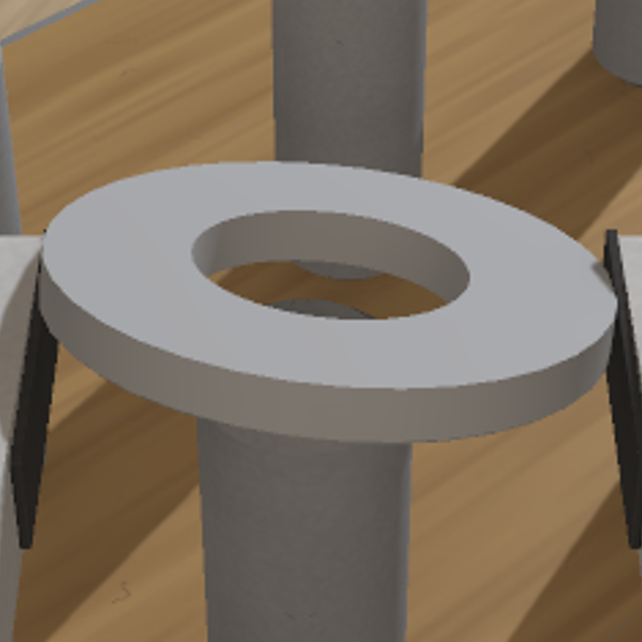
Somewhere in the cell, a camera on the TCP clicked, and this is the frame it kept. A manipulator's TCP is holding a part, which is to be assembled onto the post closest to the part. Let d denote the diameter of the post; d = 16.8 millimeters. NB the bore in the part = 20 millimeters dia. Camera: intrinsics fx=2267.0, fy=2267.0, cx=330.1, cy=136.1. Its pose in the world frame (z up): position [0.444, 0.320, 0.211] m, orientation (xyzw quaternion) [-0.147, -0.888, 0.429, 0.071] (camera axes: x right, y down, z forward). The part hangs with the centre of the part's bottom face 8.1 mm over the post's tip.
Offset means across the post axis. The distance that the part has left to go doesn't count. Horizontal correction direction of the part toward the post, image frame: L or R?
L
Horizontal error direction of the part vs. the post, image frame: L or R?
R
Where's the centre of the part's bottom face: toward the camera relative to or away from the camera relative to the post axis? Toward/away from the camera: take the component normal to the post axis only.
toward
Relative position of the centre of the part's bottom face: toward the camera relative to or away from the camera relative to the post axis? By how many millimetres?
4.1 mm toward
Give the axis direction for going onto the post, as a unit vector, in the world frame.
[0.00, 0.00, -1.00]
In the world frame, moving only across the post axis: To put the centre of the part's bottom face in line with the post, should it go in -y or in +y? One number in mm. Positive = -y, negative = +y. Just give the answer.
4.4
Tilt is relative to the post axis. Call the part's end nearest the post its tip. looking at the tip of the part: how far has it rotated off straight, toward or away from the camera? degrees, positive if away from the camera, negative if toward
-19°
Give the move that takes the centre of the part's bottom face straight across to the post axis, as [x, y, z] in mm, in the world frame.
[0.2, -4.4, 0.0]
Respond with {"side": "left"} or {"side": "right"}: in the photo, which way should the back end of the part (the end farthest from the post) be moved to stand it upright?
{"side": "left"}
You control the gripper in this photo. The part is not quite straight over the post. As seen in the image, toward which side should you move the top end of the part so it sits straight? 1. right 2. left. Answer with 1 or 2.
2
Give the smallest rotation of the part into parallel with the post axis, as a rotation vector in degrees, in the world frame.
[-16, 12, 0]
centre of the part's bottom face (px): (325, 314)
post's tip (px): (304, 355)
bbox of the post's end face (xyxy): [219, 298, 388, 416]
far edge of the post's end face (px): (304, 298)
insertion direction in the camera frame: [0.00, 0.78, 0.62]
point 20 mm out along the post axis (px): (302, 149)
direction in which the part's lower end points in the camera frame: [-0.10, 0.94, 0.33]
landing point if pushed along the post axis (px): (325, 394)
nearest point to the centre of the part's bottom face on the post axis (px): (303, 275)
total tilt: 20°
